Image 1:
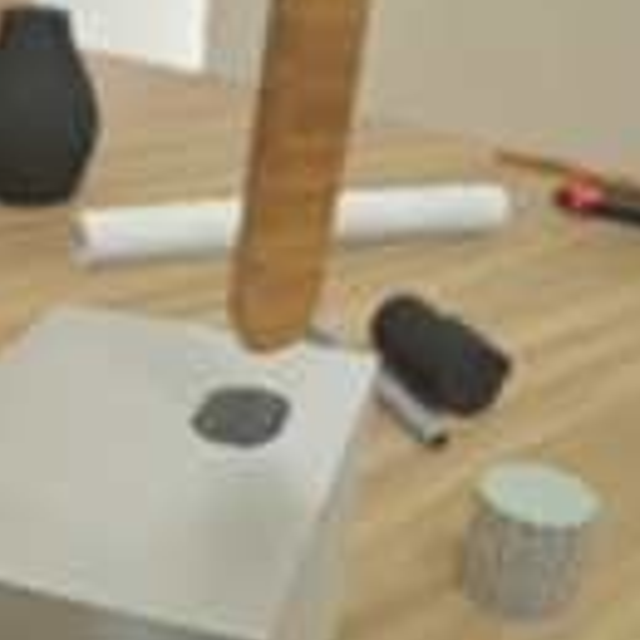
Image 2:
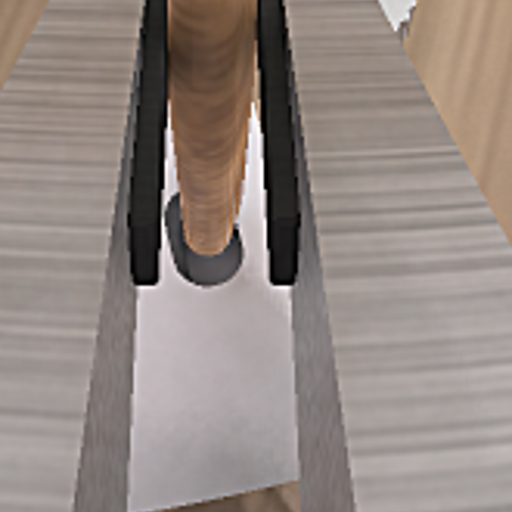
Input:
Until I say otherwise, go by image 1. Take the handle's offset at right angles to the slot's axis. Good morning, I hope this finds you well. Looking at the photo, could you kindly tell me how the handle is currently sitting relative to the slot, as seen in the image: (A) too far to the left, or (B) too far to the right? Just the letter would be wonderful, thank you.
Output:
B
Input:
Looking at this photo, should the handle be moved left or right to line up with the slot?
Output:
It should be moved left.
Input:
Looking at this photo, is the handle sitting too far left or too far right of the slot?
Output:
It's sitting too far right.
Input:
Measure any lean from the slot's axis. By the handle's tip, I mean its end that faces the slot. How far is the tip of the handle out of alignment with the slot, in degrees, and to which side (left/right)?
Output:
4 degrees, left
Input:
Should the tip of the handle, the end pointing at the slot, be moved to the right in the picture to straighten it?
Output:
Yes
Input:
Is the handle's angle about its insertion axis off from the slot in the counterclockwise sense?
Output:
No.
